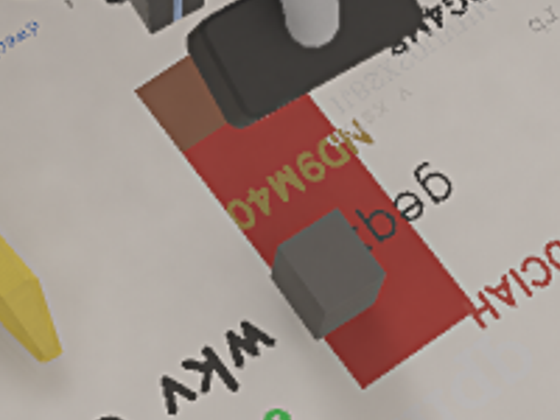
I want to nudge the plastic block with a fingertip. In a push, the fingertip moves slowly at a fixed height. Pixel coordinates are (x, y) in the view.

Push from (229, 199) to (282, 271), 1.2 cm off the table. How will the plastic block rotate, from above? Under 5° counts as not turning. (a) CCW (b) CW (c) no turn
a
